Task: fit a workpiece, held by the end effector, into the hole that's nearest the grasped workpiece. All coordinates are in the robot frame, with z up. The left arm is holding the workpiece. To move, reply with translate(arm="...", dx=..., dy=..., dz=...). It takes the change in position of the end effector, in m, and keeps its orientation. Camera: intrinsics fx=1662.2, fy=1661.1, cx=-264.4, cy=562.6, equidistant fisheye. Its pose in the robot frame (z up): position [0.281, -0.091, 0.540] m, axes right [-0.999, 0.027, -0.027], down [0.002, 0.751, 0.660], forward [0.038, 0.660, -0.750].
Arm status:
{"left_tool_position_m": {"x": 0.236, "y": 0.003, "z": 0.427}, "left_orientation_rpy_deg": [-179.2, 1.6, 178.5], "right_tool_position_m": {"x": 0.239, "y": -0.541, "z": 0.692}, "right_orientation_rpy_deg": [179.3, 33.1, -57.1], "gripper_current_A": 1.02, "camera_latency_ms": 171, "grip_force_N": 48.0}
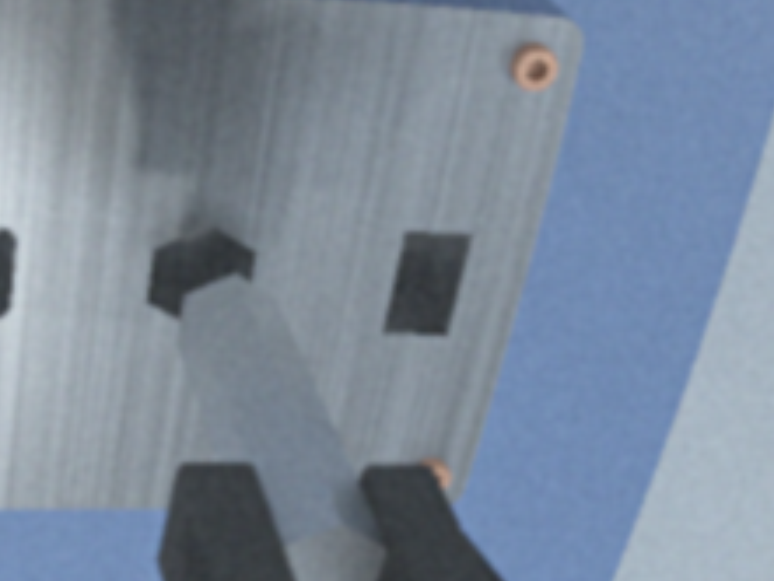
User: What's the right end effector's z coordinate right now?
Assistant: 0.692
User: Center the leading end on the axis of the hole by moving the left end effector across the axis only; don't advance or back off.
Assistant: translate(arm="left", dx=0.001, dy=-0.001, dz=0.000)
